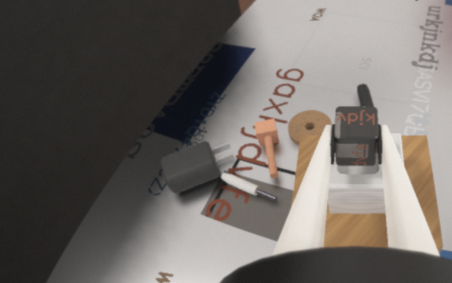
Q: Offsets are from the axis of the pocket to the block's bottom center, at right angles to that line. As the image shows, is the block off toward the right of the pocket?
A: No

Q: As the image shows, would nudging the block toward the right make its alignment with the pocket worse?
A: No

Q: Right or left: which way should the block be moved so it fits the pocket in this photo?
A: right

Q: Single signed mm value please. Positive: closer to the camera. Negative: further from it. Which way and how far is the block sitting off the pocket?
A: 6
